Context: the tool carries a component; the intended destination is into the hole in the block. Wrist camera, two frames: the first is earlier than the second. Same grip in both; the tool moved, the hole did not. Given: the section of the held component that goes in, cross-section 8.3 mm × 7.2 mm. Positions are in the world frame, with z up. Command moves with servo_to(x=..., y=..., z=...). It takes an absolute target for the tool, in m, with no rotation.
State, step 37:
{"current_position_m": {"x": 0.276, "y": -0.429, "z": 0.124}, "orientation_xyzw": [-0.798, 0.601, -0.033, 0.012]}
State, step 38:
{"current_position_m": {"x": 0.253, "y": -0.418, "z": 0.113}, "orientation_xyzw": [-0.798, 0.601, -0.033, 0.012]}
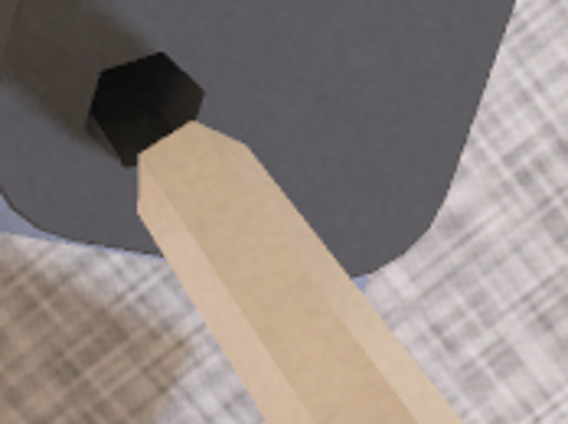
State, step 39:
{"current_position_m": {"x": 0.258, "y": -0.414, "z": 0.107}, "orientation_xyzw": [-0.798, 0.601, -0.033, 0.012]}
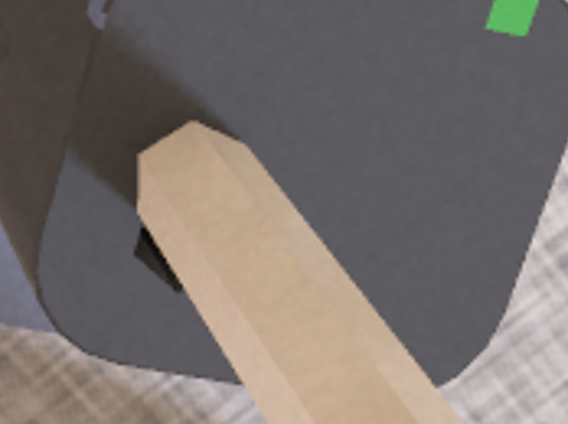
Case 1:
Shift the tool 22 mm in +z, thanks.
servo_to(x=0.258, y=-0.414, z=0.129)

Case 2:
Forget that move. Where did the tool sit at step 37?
{"x": 0.276, "y": -0.429, "z": 0.124}
